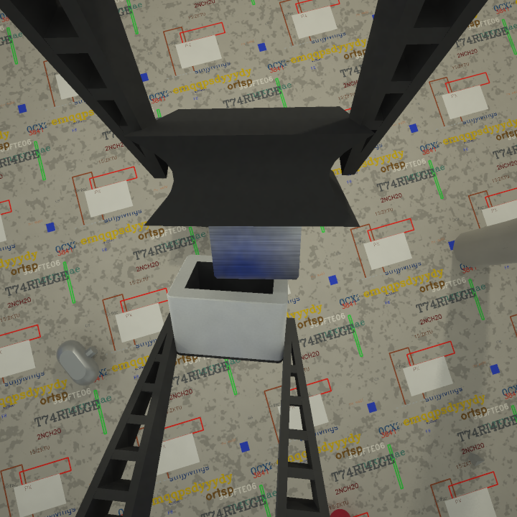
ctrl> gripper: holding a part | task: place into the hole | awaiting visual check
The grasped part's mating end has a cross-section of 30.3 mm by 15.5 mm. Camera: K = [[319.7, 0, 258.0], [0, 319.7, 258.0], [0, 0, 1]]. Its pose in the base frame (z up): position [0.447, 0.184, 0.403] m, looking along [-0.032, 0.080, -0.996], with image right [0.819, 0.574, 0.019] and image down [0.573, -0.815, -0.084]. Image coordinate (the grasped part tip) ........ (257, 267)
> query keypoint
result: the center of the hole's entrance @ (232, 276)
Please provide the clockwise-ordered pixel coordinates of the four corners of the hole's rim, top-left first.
(197, 261), (275, 266), (272, 294), (184, 288)
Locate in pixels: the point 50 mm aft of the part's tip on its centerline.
(253, 127)
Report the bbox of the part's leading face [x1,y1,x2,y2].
[216, 257, 296, 279]
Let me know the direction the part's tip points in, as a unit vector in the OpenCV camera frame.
[0.02, 0.85, 0.53]
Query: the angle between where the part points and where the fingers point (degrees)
33.2 deg
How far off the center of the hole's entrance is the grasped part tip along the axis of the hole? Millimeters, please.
9.0 mm
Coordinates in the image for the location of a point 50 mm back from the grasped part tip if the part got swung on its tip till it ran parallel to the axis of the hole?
(260, 127)
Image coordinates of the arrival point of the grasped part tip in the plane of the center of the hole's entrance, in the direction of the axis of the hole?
(257, 286)
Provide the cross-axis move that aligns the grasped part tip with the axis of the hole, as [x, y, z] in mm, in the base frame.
[-10.8, -2.4, -5.6]
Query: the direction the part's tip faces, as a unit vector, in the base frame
[0.49, -0.64, -0.60]
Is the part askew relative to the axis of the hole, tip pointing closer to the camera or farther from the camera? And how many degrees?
closer, 0.2 deg
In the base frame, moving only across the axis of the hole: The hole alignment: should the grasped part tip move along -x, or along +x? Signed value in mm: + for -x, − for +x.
10.8
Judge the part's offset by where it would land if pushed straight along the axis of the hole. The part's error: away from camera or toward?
Toward the camera.
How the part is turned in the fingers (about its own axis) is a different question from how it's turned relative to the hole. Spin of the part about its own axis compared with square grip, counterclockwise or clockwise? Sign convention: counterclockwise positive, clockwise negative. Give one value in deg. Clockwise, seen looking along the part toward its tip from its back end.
-2.4
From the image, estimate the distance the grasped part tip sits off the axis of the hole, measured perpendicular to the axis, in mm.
12.4 mm
